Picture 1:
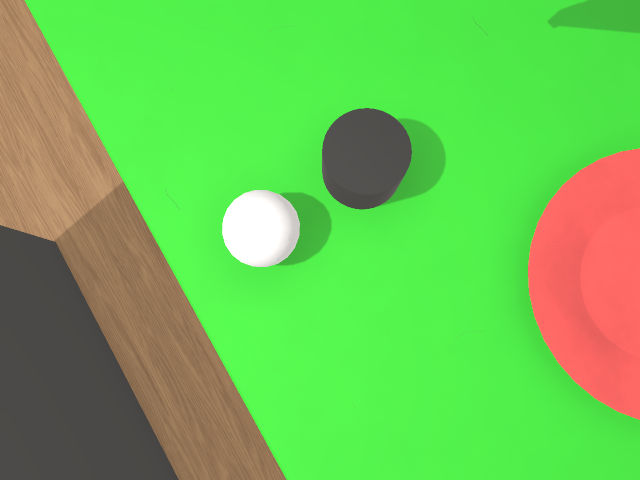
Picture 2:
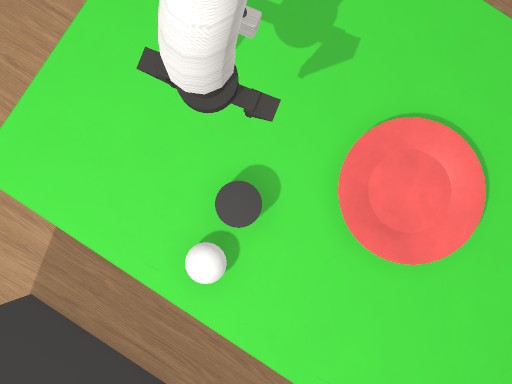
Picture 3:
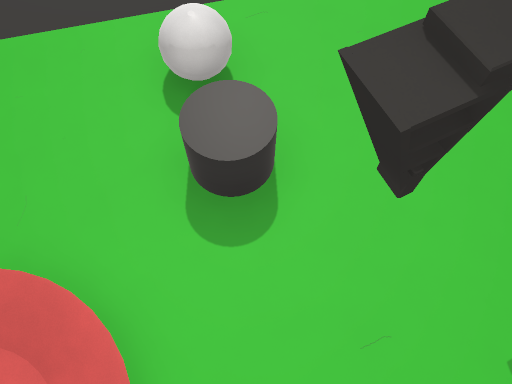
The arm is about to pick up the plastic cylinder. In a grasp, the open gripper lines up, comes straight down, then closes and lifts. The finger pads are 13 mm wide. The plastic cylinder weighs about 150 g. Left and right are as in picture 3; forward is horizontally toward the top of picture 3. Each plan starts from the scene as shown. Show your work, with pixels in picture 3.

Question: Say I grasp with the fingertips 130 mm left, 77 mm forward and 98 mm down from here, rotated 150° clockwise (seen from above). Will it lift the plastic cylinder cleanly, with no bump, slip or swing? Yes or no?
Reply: Open fingertips: (169, 168) and (247, 79)
Their height above the table: 34 mm
Way in: clear.
The fingers overlap it by 18 mm from their tips.
Width at the pads: 60 mm
Once gripped, the pads press on it about 20° from head-on.
Weight: about 150 g
Center of mass: (230, 140), 17 mm horizontally from the middle of where it's gripped
The pads can hold that.
Answer: Yes

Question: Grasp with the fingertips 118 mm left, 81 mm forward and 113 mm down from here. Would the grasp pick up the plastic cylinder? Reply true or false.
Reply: Open fingertips: (172, 152) and (285, 107)
Their height above the table: 19 mm
Way in: clear.
The fingers overlap it by 33 mm from their tips.
Width at the pads: 62 mm
Once gripped, the pads press on it about 10° from head-on.
Weight: about 150 g
Center of mass: (230, 140), 13 mm horizontally from the middle of where it's gripped
The pads can hold that.
Answer: true

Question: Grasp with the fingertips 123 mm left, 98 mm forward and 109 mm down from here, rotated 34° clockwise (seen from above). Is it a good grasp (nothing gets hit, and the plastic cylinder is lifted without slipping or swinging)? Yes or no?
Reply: Open fingertips: (163, 99) and (284, 113)
Their height above the table: 22 mm
Way in: clear.
The fingers overlap it by 29 mm from their tips.
They only catch its edge, so the first finger pushes it aside.
Answer: No
